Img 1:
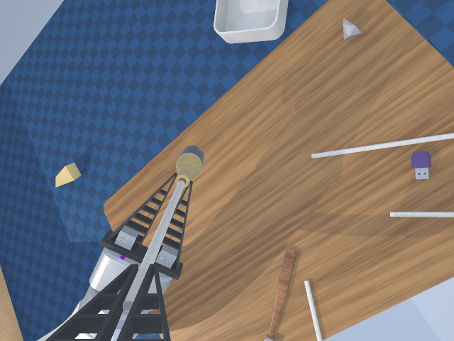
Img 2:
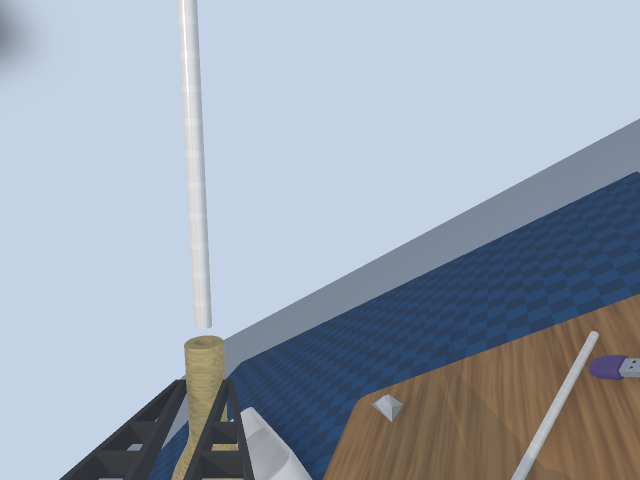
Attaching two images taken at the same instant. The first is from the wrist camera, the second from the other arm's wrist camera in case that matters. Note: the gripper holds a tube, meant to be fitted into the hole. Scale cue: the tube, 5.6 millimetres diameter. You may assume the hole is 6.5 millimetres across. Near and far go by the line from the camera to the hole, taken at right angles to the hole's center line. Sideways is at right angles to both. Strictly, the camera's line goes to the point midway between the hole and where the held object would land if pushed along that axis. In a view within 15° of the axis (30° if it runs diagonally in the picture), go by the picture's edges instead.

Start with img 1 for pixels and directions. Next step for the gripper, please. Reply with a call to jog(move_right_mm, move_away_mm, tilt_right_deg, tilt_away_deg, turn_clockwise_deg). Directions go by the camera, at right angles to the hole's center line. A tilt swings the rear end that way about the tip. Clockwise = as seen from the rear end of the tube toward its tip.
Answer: jog(0.0, 0.0, 0, 0, 0)
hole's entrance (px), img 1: (182, 181)
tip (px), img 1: (181, 183)
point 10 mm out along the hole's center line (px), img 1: (180, 185)
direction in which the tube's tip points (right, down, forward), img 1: [0.00, -0.29, 0.96]
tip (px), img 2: (203, 326)
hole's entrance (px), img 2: (204, 342)
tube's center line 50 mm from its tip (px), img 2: (195, 170)
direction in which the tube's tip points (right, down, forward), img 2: [0.00, 0.98, 0.18]
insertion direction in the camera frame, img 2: [0.00, 0.98, 0.18]
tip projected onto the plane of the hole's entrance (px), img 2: (204, 342)
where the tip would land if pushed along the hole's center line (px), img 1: (182, 181)
